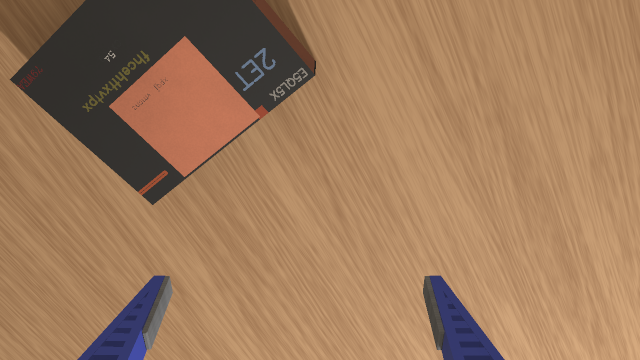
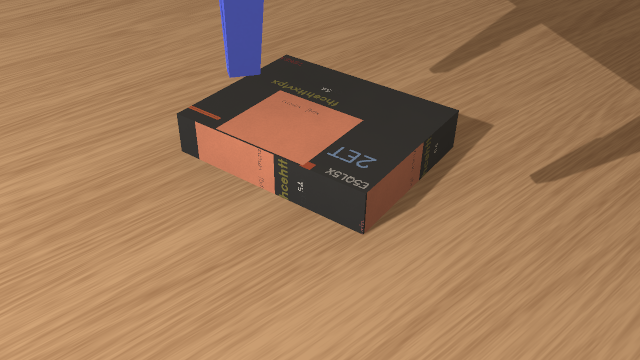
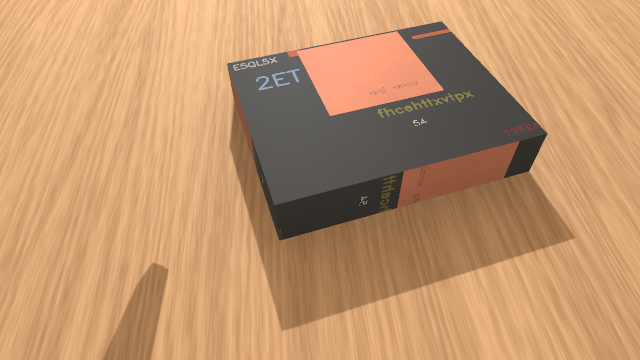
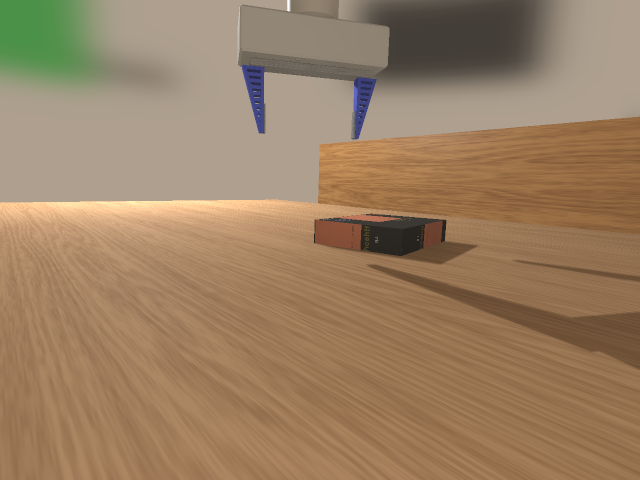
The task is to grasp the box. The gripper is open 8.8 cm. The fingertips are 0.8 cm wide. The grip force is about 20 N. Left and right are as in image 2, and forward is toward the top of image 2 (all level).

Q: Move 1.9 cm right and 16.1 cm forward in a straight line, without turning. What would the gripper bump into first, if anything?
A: Nothing
